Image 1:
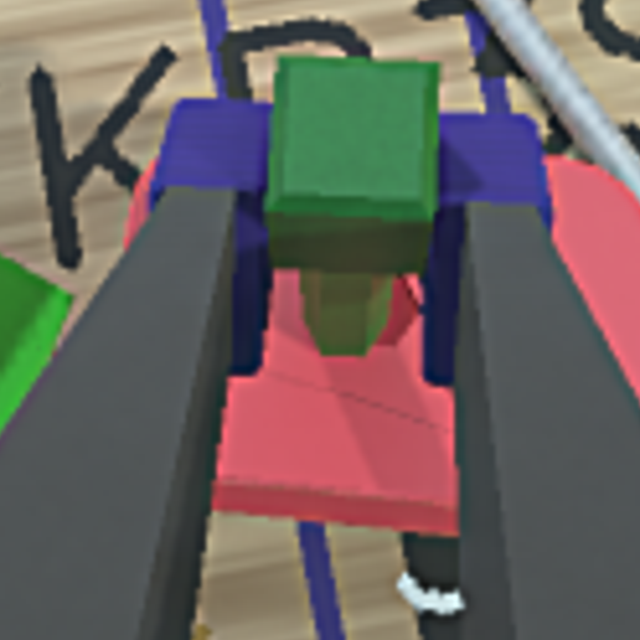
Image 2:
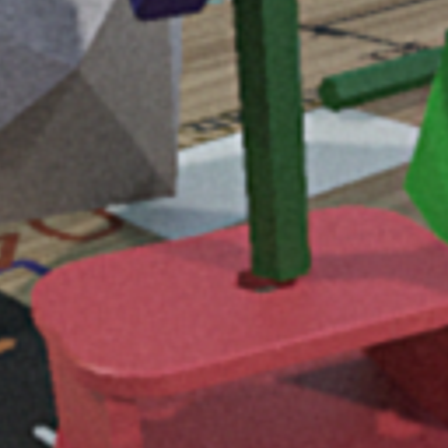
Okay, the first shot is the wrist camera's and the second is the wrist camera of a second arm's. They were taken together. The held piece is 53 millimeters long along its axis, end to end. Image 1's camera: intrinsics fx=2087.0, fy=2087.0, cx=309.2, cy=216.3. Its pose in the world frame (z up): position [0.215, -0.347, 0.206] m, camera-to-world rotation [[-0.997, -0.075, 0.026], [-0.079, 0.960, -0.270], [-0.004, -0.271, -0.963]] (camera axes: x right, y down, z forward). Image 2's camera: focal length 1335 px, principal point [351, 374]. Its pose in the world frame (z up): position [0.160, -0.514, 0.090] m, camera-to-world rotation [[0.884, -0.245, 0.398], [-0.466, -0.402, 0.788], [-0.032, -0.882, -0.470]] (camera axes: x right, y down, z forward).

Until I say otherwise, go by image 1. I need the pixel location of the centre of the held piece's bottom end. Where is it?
[344, 319]

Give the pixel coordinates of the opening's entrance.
[376, 306]

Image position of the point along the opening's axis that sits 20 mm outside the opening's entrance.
[382, 247]

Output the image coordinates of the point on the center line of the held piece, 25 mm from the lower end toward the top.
[348, 245]

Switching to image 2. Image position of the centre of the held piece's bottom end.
[281, 267]

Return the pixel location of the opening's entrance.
[265, 278]

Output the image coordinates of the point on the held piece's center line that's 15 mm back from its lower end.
[273, 137]

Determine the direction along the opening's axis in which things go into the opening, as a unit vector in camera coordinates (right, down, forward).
[0.03, 0.88, 0.47]

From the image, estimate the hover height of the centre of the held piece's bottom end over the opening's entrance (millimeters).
0.2 mm

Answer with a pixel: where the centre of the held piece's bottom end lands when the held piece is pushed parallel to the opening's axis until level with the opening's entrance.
[281, 269]

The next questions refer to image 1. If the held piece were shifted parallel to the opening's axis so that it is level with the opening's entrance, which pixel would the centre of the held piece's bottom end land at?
[344, 320]

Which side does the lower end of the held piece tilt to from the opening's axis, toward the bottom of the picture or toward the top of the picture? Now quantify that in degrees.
0 deg

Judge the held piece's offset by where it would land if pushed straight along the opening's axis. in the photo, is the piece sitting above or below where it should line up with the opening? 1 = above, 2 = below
2

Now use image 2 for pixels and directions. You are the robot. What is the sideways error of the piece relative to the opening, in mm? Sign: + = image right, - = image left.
+1.8 mm

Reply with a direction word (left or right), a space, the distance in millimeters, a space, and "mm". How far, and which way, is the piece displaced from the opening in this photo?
right 1.8 mm
